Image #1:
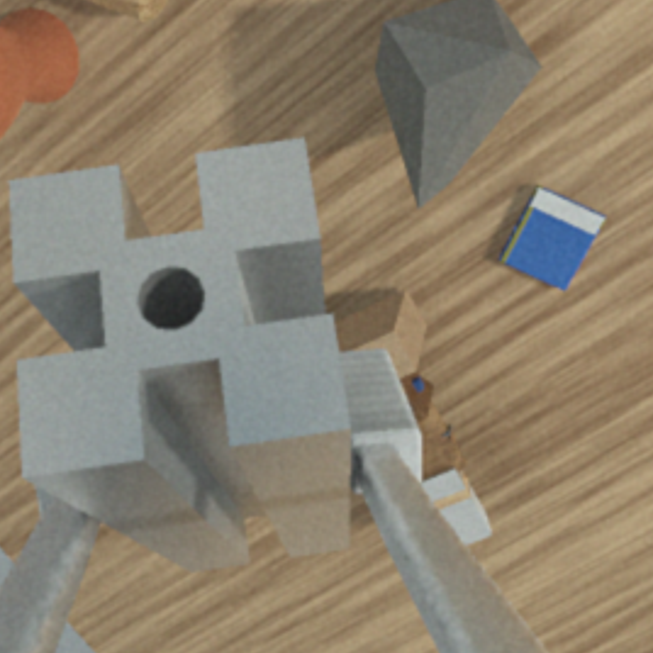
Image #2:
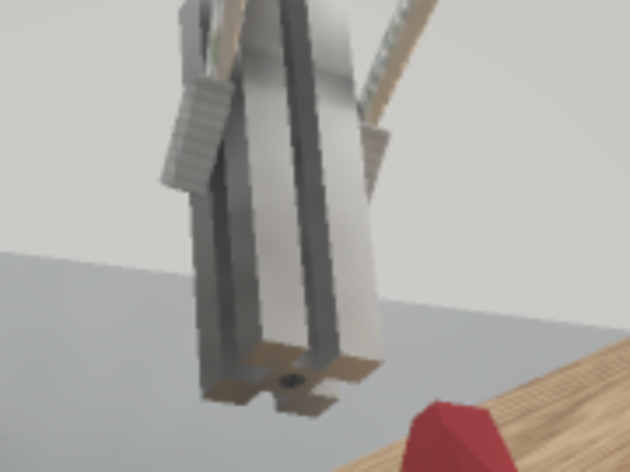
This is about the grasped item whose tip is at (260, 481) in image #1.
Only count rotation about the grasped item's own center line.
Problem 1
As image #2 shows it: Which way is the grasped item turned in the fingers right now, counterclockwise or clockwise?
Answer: clockwise
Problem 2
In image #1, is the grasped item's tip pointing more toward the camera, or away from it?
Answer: away
